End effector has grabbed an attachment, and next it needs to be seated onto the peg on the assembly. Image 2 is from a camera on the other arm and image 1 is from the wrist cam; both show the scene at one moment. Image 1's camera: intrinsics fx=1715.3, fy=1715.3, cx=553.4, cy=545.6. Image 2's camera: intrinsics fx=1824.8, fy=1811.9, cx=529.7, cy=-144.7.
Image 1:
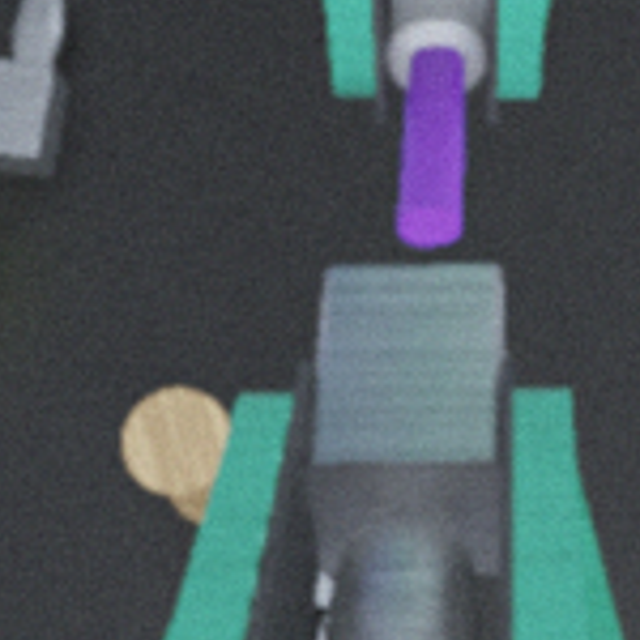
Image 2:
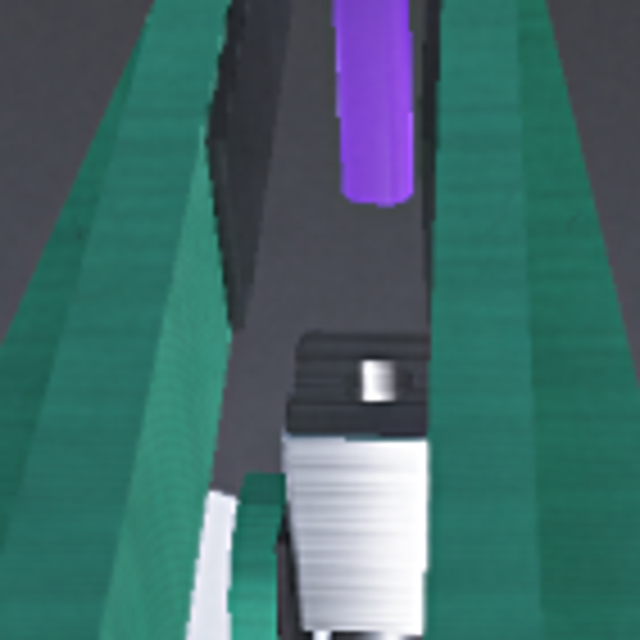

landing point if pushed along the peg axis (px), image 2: [370, 215]
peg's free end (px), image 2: [378, 188]
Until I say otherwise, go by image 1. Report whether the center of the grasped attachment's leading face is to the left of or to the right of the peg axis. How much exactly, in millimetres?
left, 0.7 mm
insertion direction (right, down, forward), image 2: [0.01, -0.89, -0.46]
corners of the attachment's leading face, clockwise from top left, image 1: [324, 265], [501, 262], [505, 377], [339, 380]
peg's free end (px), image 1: [429, 227]
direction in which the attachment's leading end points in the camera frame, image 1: [-0.02, -0.75, 0.66]
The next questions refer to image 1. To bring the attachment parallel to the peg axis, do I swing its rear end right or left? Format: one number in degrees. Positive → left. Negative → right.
0
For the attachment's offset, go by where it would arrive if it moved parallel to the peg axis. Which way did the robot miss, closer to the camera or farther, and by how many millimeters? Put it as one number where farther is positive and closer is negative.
-3.7 mm
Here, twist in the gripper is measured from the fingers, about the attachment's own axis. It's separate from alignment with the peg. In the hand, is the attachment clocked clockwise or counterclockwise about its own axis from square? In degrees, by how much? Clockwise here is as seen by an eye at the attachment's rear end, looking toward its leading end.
0 degrees
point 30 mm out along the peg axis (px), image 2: [388, 446]
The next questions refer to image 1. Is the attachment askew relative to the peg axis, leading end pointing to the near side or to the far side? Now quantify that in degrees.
0 degrees
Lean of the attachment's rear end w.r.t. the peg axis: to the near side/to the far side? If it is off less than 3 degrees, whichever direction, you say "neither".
neither
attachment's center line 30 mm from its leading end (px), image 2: [387, 616]
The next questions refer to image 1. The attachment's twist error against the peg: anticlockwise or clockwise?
The twist error is clockwise.
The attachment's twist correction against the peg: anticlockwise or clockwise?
The twist correction is anticlockwise.
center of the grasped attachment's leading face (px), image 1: [418, 323]
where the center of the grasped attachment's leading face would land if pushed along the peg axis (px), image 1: [424, 196]
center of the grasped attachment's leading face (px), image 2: [377, 381]
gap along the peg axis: 18.5 mm
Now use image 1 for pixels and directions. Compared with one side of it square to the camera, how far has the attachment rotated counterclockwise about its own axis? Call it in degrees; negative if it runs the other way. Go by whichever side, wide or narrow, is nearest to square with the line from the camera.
6
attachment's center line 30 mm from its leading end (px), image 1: [405, 577]
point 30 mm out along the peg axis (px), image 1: [419, 442]
